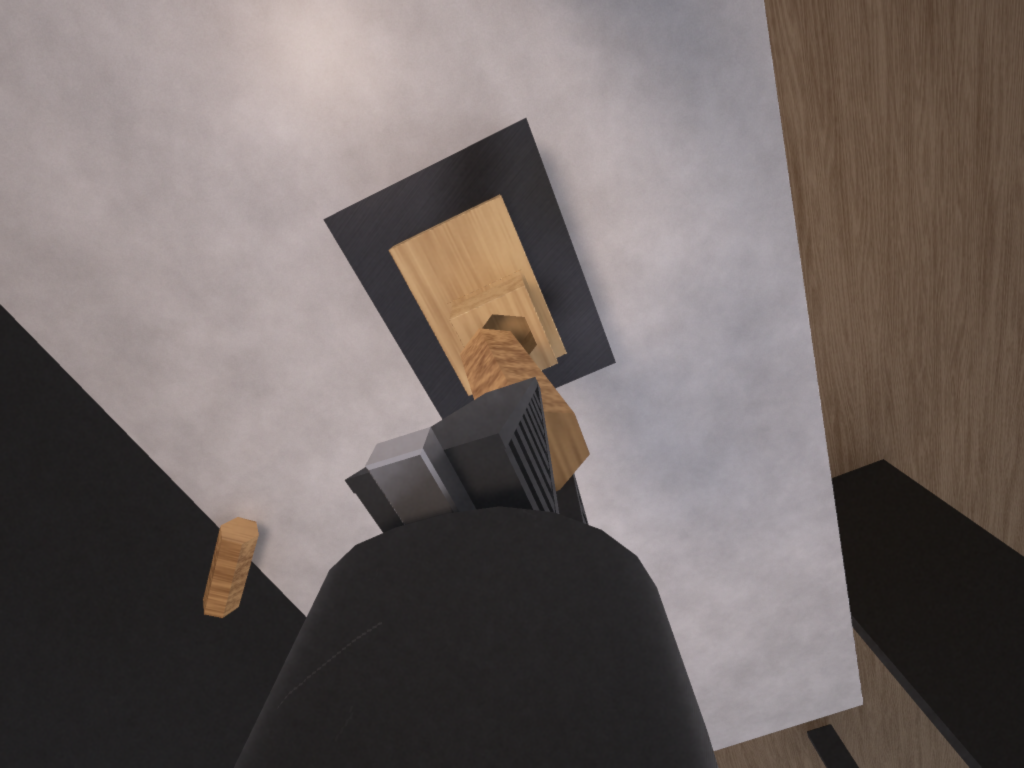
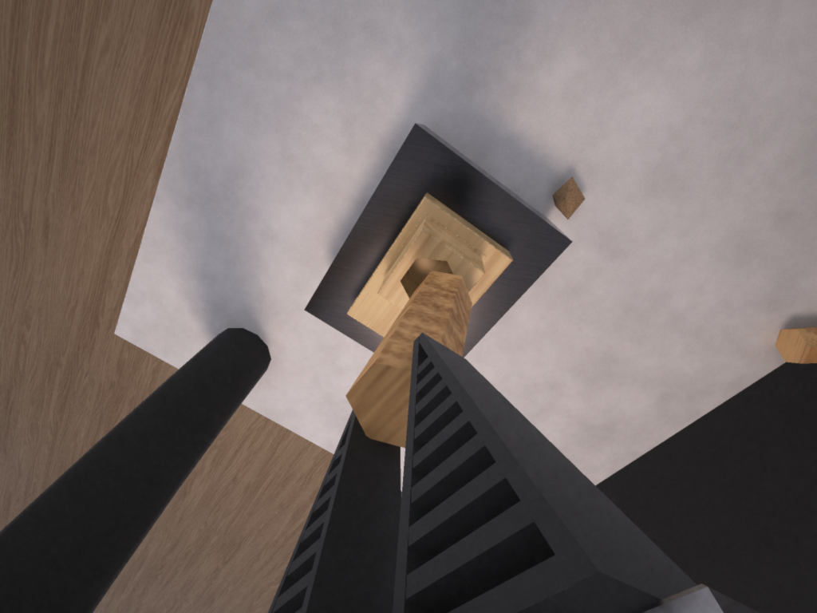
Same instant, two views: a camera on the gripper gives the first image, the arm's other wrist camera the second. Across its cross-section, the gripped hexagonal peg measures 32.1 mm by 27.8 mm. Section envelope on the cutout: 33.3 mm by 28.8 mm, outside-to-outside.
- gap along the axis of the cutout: 8.3 mm
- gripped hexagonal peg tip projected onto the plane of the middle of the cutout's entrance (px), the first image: [490, 350]
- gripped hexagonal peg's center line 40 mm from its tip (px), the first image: [506, 385]
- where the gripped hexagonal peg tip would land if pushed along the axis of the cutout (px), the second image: [443, 291]
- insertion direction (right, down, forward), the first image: [-0.07, -0.42, 0.90]
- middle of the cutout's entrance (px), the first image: [505, 342]

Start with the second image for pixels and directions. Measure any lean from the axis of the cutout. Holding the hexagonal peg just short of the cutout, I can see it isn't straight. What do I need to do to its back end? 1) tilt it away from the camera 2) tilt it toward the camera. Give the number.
1

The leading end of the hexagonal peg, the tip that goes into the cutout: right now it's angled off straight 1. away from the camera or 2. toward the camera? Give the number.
1
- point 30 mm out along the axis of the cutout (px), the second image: [425, 307]
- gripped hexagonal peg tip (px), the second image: [442, 297]
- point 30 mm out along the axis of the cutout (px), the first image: [509, 364]
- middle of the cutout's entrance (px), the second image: [429, 283]

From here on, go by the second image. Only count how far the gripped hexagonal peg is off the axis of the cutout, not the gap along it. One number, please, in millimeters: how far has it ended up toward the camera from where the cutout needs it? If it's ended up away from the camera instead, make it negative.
-3.7 mm
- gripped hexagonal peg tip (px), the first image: [491, 356]

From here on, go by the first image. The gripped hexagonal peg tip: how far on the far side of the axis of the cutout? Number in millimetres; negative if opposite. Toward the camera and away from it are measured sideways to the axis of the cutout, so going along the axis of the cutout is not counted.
+3.5

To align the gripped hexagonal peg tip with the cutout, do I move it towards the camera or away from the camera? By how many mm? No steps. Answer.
towards, 3.5 mm

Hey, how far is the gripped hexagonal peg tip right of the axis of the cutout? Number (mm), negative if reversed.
-8.2

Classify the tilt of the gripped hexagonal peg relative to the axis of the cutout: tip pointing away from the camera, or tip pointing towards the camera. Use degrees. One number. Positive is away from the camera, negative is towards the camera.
+2.4
